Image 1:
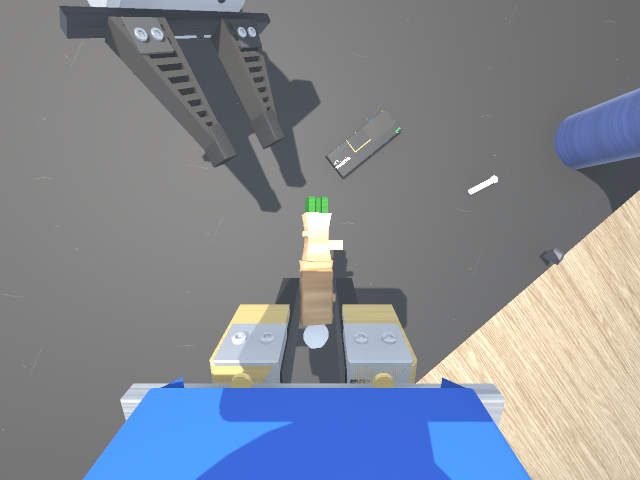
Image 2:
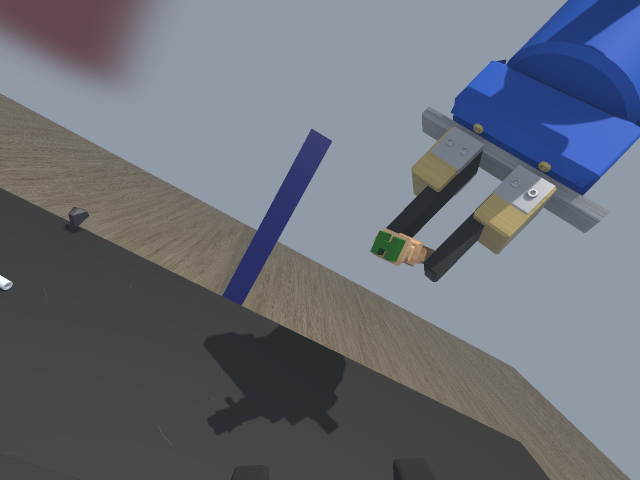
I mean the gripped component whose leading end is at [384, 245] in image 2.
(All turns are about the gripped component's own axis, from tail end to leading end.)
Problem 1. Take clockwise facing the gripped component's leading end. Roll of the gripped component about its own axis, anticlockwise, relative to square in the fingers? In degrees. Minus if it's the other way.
15

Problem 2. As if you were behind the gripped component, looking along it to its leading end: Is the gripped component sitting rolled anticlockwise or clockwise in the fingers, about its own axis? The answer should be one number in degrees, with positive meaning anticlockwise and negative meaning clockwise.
-15
